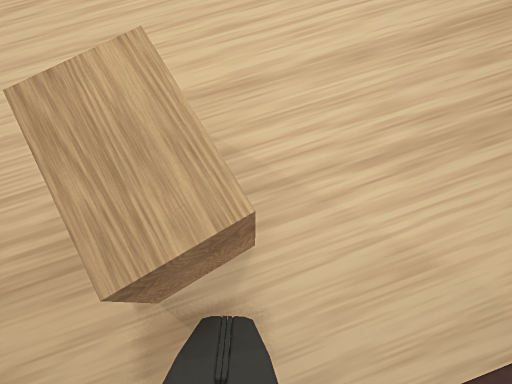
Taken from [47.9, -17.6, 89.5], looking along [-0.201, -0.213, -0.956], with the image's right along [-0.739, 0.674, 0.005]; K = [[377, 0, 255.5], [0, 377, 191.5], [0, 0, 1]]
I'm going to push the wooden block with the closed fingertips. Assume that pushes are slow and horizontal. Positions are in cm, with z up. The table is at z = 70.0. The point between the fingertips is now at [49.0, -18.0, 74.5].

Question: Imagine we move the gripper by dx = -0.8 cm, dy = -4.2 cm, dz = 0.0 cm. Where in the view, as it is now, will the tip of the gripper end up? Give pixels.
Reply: [174, 225]

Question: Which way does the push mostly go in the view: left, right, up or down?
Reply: up

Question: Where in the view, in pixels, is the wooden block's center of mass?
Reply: [150, 181]

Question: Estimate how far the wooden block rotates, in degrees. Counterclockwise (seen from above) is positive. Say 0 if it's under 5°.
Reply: 0

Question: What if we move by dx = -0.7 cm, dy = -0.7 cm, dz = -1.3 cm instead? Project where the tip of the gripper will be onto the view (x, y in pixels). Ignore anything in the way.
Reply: [232, 294]

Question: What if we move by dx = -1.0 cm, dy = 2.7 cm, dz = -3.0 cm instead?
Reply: [289, 348]
